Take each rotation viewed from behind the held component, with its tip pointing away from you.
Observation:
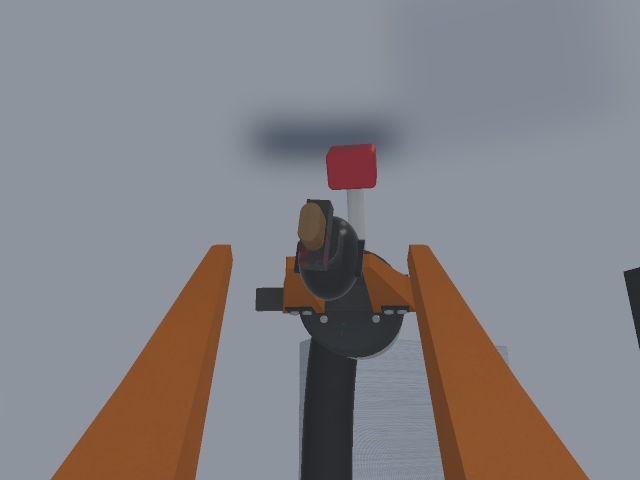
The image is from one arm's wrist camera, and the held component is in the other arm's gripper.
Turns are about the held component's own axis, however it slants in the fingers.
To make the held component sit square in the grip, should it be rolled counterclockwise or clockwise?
clockwise
